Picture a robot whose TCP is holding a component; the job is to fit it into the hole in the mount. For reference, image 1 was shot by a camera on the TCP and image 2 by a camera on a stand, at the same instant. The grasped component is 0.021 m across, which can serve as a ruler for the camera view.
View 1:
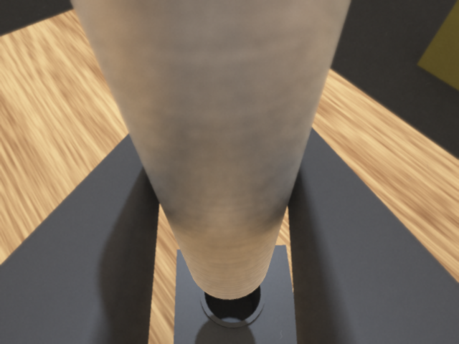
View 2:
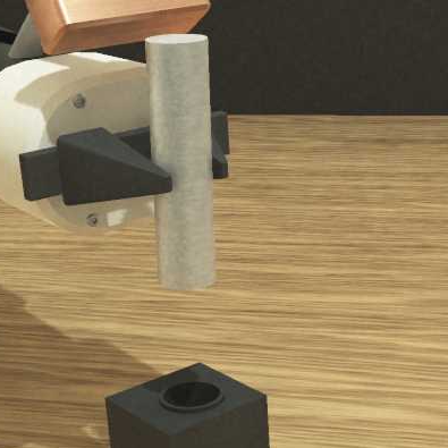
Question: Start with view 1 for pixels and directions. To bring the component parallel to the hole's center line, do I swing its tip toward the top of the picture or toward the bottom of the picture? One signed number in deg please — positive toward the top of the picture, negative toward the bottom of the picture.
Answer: 1
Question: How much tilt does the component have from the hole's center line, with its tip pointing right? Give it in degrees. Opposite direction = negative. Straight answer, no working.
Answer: 2
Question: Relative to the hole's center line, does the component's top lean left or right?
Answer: Left
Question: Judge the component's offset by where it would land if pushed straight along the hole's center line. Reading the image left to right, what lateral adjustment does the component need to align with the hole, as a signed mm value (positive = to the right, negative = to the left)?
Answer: +2 mm
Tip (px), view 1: (228, 256)
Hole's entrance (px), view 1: (232, 291)
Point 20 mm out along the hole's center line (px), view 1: (234, 278)
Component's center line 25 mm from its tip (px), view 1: (226, 216)
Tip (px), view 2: (187, 279)
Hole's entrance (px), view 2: (191, 394)
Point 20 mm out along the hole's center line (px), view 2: (187, 345)
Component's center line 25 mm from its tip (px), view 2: (184, 213)
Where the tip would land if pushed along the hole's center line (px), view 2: (195, 392)
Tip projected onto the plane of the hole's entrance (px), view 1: (226, 292)
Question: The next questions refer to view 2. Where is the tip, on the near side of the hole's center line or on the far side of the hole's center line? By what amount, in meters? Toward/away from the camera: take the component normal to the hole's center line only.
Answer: 0.002 m to the far side
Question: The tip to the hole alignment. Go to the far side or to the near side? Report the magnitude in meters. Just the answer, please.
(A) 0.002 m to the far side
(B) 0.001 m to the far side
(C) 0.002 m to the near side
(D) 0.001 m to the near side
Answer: C
